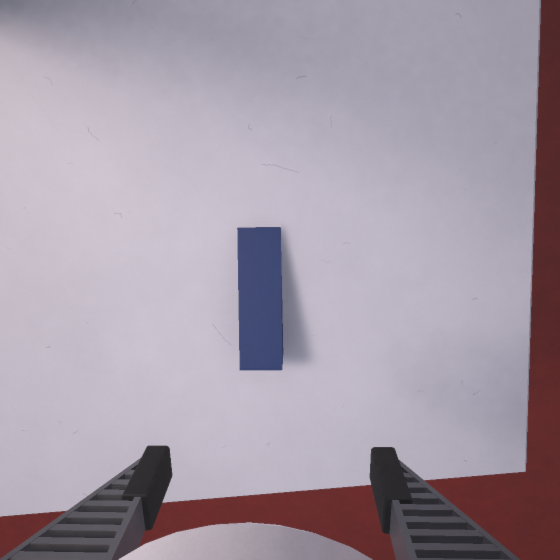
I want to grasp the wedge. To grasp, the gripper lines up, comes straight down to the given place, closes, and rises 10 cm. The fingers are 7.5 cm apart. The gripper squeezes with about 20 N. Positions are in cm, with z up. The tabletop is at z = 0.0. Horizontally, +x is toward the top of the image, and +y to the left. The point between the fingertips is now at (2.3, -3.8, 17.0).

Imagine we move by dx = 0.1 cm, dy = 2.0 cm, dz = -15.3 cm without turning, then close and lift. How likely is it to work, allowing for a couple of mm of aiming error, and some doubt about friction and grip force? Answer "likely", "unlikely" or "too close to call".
too close to call

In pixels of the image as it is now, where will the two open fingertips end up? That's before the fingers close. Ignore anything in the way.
(203, 313) and (306, 313)

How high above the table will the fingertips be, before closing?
1.7 cm

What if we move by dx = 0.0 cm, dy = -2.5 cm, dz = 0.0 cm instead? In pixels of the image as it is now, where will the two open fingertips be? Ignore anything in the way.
(236, 462) and (437, 464)

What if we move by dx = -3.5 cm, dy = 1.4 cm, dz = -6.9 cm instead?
(184, 427) and (318, 428)

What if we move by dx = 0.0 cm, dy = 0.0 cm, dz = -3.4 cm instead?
(192, 409) and (356, 409)

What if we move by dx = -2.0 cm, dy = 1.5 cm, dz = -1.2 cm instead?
(147, 481) and (325, 483)

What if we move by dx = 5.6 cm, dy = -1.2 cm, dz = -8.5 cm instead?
(229, 264) and (371, 263)

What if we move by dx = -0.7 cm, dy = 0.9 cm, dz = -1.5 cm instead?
(161, 449) and (341, 451)

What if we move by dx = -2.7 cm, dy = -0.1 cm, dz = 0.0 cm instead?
(180, 517) and (369, 519)
